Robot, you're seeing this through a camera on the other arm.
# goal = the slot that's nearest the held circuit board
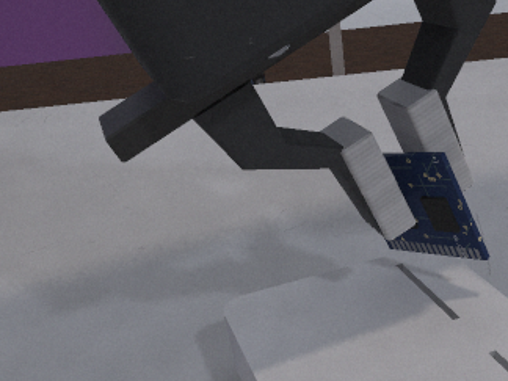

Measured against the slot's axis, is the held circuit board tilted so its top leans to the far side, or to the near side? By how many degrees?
9° to the near side
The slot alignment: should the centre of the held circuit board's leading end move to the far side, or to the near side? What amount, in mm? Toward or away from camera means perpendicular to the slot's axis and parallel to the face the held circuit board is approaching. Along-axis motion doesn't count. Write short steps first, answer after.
Lower end at (437, 253), slot at (425, 289)
Gap along the axis ≈ 8.1 mm
Pushed straight in, it lands at (438, 278)
Its miss has a component of 10.3 px to the far side
Scale that way ≈ 1.78 px/mm
Offset = 10.3 / 1.78 = 5.8 mm
Answer: 5.8 mm to the near side
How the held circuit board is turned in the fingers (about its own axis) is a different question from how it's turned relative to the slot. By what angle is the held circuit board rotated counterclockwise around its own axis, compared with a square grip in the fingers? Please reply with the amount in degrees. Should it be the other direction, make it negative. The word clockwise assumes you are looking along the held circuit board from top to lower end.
26
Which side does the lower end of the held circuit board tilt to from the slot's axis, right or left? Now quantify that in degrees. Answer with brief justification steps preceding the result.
Lower end at (437, 253)
30 mm back along its center line: (393, 163)
If it were straight, that would be at (433, 146)
The difference has a component of 40.6 px left
At about 4.0 px/mm, that's 40.6 / 4.0 = 10.2 mm
Its top leans asin(10.2 / 30) = 20° that way, so its lower end points right
Answer: 20° right
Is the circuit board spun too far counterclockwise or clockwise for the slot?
Counterclockwise
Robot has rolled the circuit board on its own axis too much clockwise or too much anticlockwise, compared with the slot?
anticlockwise
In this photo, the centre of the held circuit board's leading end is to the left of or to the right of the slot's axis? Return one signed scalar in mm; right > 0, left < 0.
3.6
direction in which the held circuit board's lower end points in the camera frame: [0.44, 0.69, 0.57]
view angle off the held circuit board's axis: 56°
